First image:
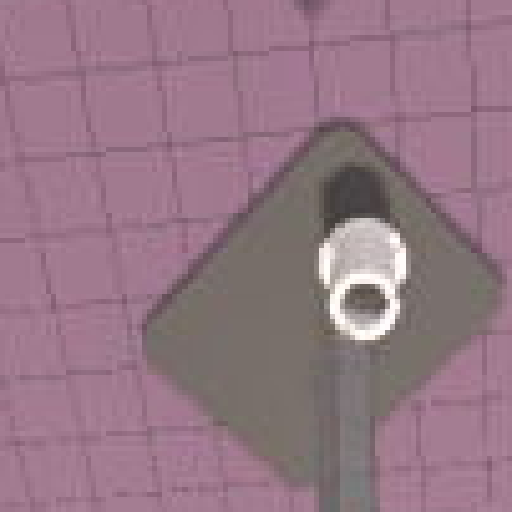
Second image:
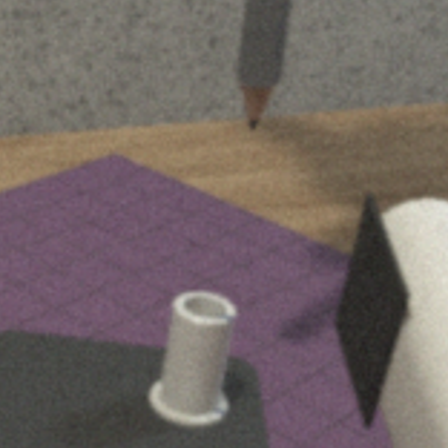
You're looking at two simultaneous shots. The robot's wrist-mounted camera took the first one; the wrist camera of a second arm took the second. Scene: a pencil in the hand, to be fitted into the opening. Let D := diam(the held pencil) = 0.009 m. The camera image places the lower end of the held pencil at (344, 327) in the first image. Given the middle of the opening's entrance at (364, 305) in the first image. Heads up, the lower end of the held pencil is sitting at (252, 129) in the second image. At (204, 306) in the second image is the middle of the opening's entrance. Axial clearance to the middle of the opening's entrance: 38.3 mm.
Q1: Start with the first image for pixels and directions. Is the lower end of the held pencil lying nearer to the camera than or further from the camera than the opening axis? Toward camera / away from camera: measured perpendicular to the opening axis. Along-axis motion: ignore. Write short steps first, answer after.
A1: The first image: leading end at (344, 327), opening at (364, 305)
The second image: leading end at (252, 129), opening at (204, 306)
Let g be the gap along the axis, d the offset away from the first image's camera, and s the offset to the right in the first image
s ≈ -3.5 mm
In the first image it looks 3.4 mm out along the axis: 0.34 g + 0.94 d + 0.02 s = 3.4
In the second image it looks 38.5 mm out along the axis: 0.88 g - 0.39 d - 0.29 s = 38.5
Solving: g = 38.1 mm, d = -10.1 mm
Answer: Nearer

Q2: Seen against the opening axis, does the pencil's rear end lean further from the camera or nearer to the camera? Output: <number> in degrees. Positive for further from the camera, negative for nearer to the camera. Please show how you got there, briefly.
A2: Leading end at (344, 327)
50 mm back along its center line: (347, 492)
If it were straight, that would be at (344, 462)
The difference has a component of 31.5 px further from the camera
At about 6.56 px/mm, that's 31.5 / 6.56 = 4.8 mm
Its rear end leans asin(4.8 / 50) = 6° that way, so its leading end points nearer to the camera
Answer: +6

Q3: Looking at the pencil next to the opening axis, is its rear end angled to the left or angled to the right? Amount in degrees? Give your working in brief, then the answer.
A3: Leading end at (344, 327)
50 mm back along its center line: (347, 492)
If it were straight, that would be at (344, 462)
The difference has a component of 2.6 px to the right
At about 7.21 px/mm, that's 2.6 / 7.21 = 0.4 mm
Its rear end leans asin(0.4 / 50) = 0° that way
Answer: 0 degrees

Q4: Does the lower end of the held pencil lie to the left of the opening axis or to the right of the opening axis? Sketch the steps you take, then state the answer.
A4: Leading end at (344, 327), opening at (364, 305)
Gap along the axis ≈ 38.3 mm
Pushed straight in, it lands at (344, 252)
Its miss has a component of 18.7 px to the left
Scale that way ≈ 5.3 px/mm
Offset = 18.7 / 5.3 = 3.5 mm
Answer: Left
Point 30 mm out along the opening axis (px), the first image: (366, 366)
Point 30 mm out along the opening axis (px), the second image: (226, 181)
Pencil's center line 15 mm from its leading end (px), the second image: (260, 62)
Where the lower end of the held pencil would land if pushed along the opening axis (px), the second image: (223, 287)

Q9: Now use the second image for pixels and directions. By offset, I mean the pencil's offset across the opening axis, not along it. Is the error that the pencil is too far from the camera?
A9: Yes

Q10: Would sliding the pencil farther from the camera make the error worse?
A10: Yes
